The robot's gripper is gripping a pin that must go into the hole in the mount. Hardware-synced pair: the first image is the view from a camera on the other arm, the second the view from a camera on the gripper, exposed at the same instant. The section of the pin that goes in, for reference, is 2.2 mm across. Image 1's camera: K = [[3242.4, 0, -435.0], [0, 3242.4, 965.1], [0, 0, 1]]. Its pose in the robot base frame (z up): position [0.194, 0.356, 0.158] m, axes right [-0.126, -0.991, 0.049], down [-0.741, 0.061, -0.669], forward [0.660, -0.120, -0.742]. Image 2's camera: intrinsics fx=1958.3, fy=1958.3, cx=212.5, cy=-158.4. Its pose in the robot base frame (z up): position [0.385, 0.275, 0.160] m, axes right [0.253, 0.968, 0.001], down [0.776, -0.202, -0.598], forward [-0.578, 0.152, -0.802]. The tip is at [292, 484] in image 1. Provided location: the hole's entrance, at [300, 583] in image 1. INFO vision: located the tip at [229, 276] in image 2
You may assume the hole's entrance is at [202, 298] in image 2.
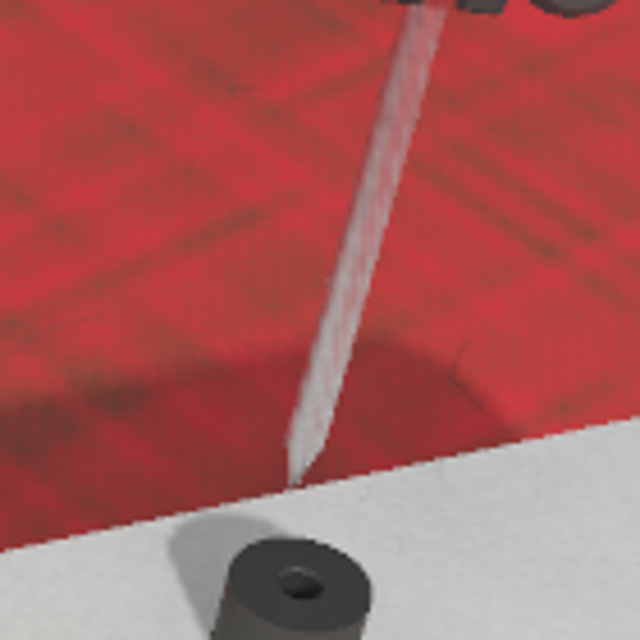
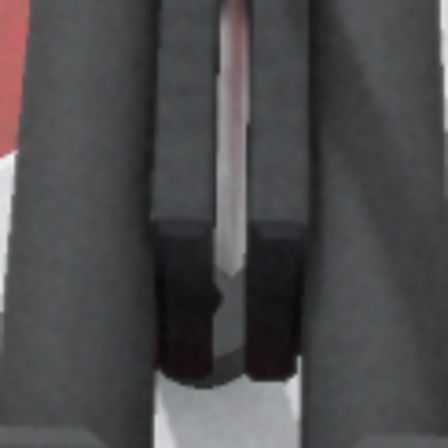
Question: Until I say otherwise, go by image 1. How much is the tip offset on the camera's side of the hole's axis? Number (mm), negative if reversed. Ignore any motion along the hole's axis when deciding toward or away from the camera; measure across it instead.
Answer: -0.8
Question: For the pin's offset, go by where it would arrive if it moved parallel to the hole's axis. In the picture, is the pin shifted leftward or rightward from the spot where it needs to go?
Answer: It's shifted leftward.
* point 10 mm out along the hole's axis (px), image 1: [339, 450]
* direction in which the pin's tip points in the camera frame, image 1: [-0.05, 0.67, 0.74]
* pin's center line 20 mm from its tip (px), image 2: [232, 131]
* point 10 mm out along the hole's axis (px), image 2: [202, 235]
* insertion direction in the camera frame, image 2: [0.00, 0.60, 0.80]
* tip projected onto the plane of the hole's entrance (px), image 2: [228, 315]
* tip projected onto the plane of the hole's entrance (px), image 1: [270, 566]
